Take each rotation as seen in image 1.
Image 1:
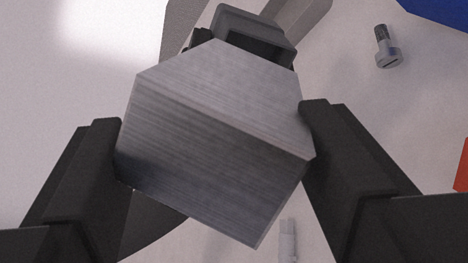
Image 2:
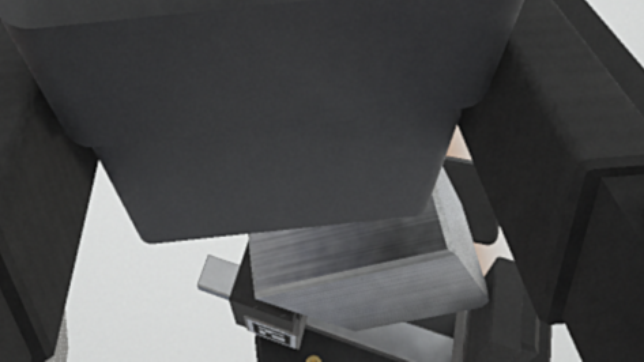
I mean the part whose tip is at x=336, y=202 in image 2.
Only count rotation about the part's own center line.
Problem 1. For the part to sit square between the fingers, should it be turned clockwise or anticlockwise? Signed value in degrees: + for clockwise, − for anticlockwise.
-26.5
